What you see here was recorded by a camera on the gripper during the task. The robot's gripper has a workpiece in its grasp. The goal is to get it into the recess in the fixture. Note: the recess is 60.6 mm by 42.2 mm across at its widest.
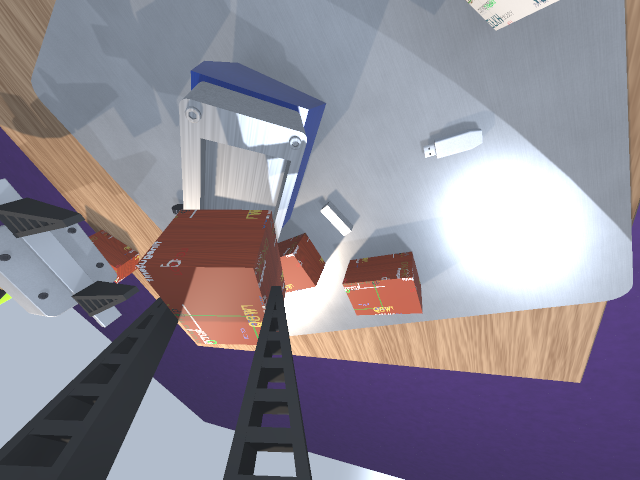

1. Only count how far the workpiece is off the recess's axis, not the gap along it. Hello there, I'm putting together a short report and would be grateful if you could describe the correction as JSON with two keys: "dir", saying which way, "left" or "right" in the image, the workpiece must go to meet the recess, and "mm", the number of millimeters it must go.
{"dir": "left", "mm": 3.9}
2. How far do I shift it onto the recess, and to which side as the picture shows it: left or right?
3.9 mm to the left
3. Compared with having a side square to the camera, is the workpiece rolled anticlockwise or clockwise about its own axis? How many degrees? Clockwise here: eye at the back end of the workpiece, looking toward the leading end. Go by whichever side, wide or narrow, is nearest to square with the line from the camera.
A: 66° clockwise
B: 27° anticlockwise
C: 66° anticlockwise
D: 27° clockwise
B
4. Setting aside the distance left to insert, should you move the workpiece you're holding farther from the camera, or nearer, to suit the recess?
Nearer
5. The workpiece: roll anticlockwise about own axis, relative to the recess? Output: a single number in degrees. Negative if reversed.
20
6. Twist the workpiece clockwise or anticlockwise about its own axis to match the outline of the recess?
Clockwise
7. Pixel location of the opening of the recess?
[241, 201]
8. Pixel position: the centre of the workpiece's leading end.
[241, 255]
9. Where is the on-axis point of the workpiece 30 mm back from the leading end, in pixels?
[222, 304]
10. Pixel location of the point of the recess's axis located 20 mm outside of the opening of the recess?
[237, 224]
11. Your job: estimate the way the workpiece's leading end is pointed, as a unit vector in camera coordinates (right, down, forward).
[0.03, -0.67, 0.74]
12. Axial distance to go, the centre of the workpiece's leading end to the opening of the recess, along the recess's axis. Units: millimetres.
25.5 mm
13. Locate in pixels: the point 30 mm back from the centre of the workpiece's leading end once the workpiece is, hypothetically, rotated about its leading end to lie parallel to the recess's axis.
[235, 305]
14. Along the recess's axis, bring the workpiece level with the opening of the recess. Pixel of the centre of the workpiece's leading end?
[245, 225]
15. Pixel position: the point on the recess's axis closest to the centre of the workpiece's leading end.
[236, 231]
